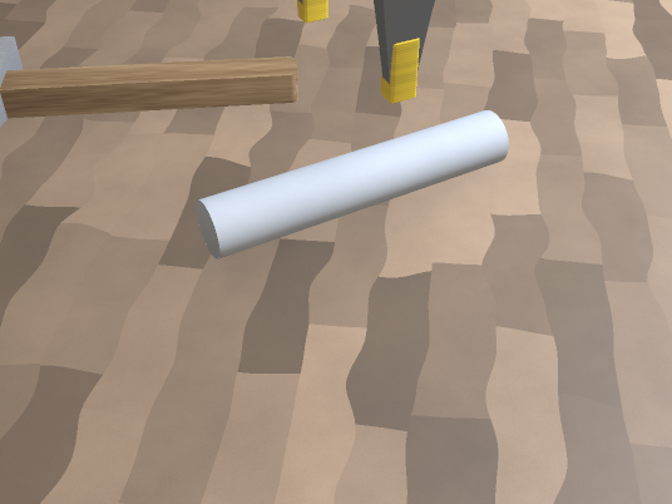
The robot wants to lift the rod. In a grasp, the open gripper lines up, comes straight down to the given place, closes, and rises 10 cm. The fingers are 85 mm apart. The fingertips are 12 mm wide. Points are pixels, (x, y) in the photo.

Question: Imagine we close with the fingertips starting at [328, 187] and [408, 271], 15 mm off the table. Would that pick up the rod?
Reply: No
